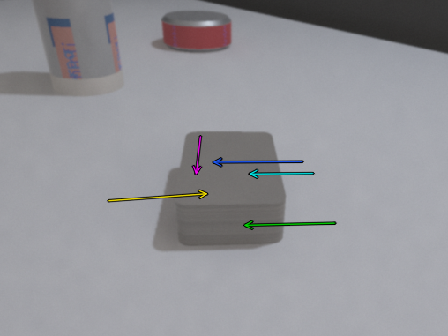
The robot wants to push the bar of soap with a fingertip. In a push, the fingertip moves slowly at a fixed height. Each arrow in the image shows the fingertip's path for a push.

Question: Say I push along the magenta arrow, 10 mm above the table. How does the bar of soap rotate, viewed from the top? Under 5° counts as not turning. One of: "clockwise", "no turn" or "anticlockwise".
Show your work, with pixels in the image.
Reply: The push goes from (200, 136) to (196, 173).
In the image, it goes mostly down.
The center of mass is at (230, 181).
The push's line passes left of the center of mass.
Pushing down, left of the center of mass, turns it counterclockwise.
Answer: anticlockwise
